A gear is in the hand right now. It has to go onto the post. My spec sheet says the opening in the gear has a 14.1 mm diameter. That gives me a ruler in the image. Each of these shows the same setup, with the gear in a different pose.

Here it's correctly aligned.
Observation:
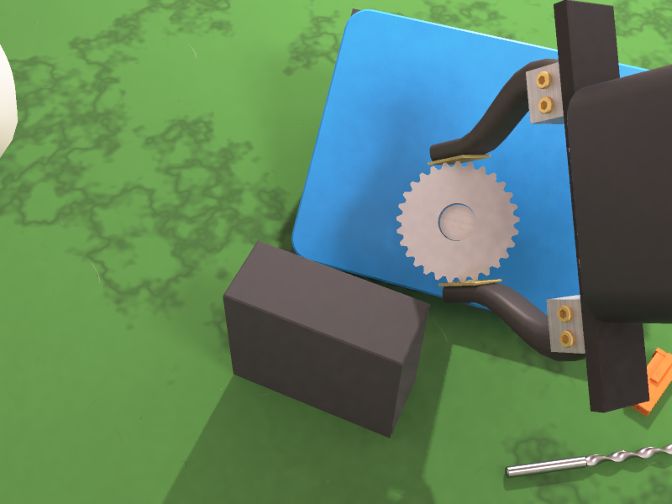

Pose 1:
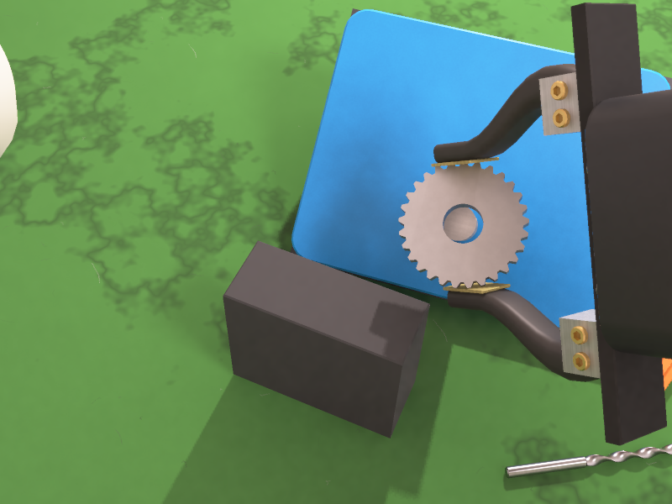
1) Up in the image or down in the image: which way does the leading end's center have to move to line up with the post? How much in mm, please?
2 mm up
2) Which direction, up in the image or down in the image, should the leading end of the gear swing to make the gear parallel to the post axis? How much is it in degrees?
8° up
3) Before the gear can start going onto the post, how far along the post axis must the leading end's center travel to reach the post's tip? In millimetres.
Hard to tell from nearly end-on: about 15 to 50 mm. A side view would settle it.

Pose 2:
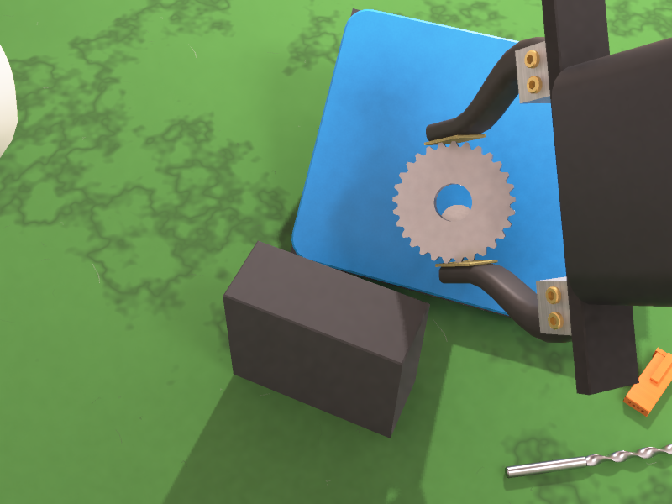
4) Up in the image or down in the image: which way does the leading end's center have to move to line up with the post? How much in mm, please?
7 mm down
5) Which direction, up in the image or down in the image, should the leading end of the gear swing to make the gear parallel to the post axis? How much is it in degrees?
2° down
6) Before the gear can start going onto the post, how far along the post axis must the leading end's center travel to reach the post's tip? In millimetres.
Hard to tell from nearly end-on: about 0 to 33 mm. A side view would settle it.
